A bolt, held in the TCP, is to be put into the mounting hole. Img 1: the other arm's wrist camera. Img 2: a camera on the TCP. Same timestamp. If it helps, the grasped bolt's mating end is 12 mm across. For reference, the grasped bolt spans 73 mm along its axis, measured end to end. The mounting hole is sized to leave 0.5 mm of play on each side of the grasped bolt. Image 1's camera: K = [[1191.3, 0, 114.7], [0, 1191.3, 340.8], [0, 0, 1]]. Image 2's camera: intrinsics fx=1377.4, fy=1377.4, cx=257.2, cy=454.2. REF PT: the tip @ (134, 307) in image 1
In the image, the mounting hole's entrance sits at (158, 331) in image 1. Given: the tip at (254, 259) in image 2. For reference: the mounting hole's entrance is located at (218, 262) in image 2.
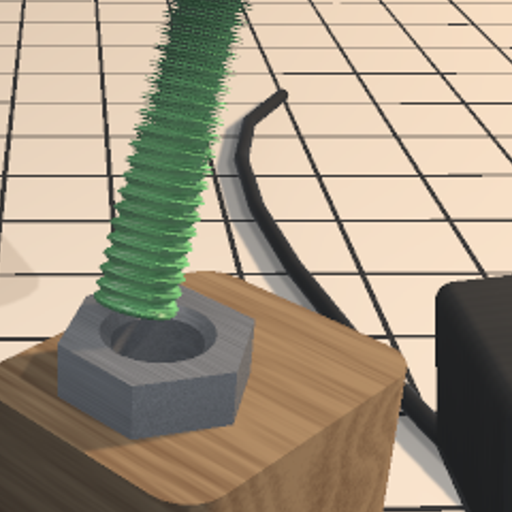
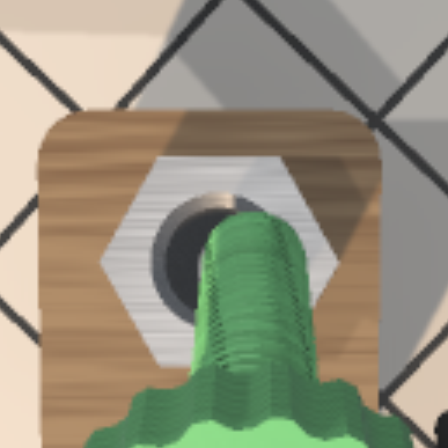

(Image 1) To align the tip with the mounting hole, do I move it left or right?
Right

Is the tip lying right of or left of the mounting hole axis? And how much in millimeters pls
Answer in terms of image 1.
Left, 3.4 mm

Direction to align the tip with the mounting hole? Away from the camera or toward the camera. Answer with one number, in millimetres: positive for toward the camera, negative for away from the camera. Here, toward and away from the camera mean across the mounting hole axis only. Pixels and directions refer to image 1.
2.7

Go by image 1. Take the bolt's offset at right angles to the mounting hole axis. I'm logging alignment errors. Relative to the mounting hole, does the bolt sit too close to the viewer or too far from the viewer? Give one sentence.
It sits too far from the viewer.

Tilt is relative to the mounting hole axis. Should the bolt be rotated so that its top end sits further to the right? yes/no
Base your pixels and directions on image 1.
no

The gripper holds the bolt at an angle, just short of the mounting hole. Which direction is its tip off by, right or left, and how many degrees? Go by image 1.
Left, 12 degrees

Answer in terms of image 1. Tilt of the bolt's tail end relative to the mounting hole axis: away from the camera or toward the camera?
Away

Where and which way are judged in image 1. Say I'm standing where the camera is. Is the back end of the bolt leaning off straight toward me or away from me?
Away
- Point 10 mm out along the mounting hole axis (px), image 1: (160, 266)
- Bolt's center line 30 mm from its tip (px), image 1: (187, 89)
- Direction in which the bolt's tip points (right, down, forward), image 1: [-0.23, 0.94, 0.25]
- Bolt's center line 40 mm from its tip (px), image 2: (254, 405)
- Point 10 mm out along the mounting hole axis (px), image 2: (211, 259)
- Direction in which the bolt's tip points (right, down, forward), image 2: [0.00, -0.45, 0.89]
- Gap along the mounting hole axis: 2.0 mm
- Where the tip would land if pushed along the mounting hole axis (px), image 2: (255, 259)
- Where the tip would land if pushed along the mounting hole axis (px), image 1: (133, 320)

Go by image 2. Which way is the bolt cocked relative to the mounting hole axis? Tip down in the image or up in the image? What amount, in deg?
Up, 20 degrees

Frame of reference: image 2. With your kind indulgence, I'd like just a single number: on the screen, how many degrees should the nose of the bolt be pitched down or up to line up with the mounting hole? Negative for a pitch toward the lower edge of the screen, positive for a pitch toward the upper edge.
-20°
